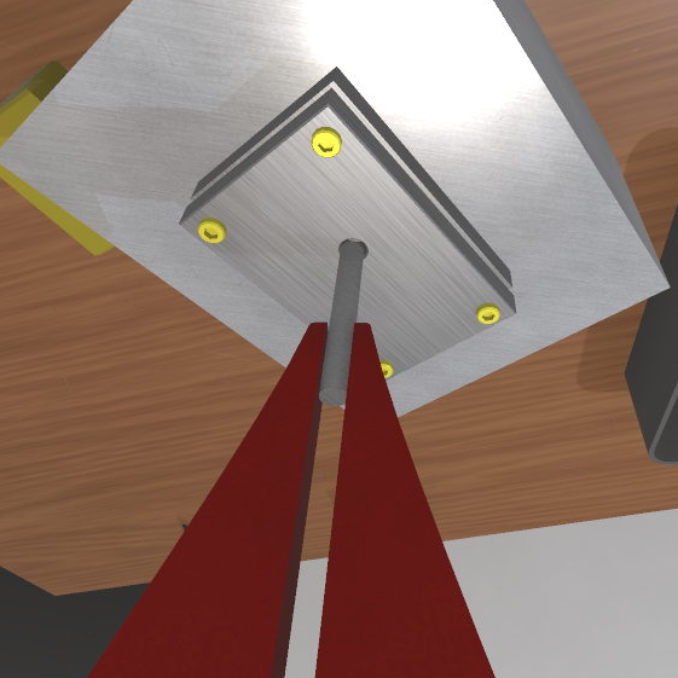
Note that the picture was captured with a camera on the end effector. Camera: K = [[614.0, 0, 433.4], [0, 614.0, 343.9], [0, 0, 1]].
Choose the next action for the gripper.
It's lined up and straight, so push it straight in.
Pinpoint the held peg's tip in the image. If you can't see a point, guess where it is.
(352, 250)
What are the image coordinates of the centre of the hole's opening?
(353, 250)
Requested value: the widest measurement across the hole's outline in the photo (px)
26
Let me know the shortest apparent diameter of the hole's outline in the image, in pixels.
20
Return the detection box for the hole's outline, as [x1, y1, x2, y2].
[340, 239, 366, 260]
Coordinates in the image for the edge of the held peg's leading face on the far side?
(351, 260)
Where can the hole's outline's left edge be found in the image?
(340, 248)
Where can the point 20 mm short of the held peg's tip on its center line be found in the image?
(345, 307)
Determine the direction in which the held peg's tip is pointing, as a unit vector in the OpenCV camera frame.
[-0.02, -0.72, 0.70]
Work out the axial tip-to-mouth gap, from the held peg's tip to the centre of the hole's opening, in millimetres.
0.2
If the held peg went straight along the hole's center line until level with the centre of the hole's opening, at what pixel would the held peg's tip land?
(352, 250)
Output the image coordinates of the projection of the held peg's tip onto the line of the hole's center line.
(353, 250)
